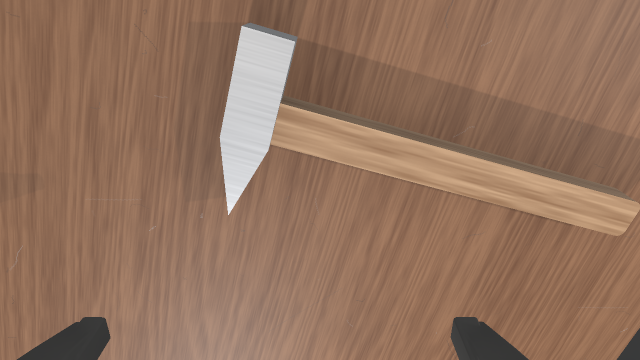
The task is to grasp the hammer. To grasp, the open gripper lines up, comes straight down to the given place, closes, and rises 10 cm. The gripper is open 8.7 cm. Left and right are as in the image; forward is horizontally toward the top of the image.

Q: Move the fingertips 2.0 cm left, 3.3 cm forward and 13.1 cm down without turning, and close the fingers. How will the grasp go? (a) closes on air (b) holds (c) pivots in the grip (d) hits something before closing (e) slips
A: b
